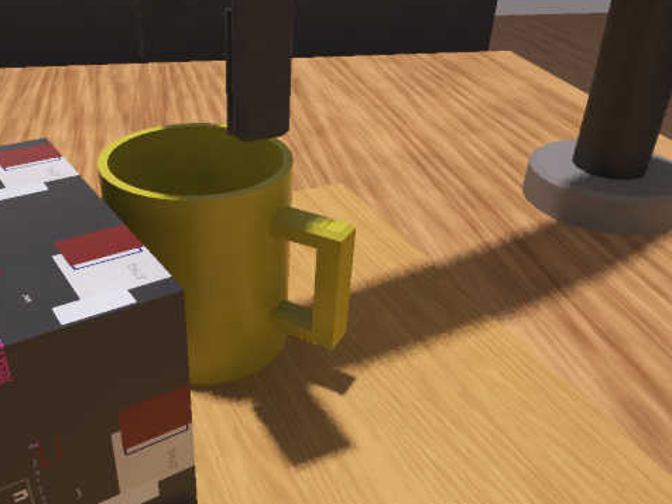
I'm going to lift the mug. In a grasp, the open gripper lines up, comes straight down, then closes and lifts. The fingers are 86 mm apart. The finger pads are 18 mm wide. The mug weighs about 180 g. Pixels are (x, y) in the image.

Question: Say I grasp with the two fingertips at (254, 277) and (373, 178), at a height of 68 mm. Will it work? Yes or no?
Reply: No
